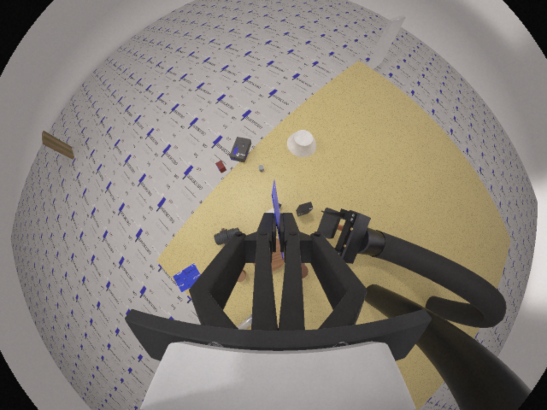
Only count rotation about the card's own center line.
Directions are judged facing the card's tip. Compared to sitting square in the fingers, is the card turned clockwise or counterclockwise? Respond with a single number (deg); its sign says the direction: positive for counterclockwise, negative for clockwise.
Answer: -9

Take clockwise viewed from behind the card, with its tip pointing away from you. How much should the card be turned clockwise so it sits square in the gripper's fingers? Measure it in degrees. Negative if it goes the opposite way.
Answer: 9
